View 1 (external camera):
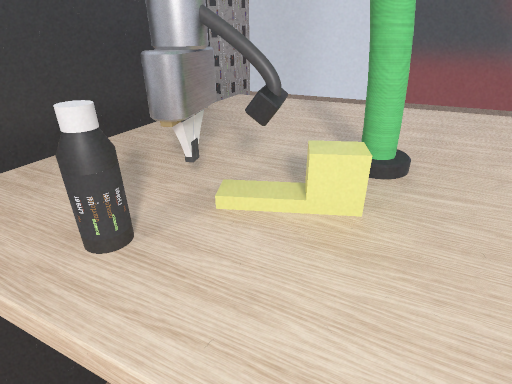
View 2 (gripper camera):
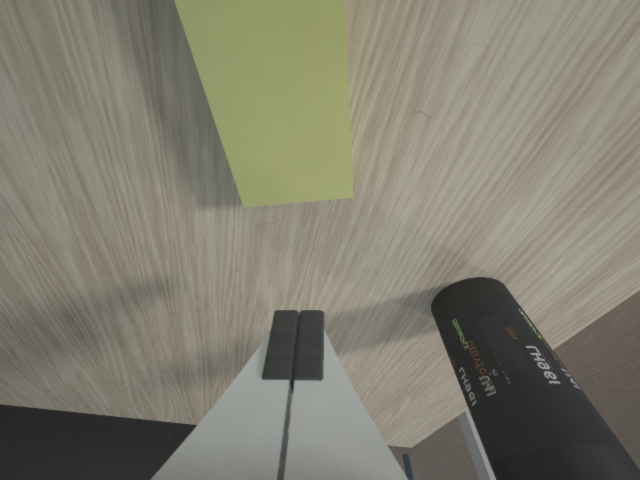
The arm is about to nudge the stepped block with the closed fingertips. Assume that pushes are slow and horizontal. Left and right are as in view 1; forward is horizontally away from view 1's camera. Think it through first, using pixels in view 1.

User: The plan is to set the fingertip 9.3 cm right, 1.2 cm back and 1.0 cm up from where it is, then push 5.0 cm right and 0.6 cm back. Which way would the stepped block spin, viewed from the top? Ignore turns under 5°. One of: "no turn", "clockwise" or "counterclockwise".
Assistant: Center of mass: [313, 182]
Path: [275, 154] to [322, 155]
The line of the push goes through the center of mass.
That leaves almost no lever to turn it.
Answer: no turn
